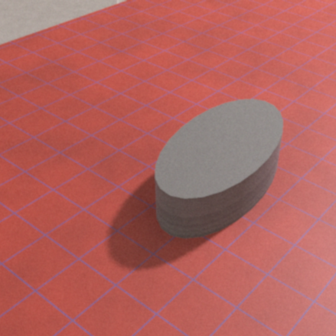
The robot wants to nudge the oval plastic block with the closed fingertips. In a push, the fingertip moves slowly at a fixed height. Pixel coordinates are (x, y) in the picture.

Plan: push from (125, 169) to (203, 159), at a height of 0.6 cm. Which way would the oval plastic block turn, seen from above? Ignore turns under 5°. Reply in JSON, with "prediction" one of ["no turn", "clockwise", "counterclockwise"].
{"prediction": "clockwise"}
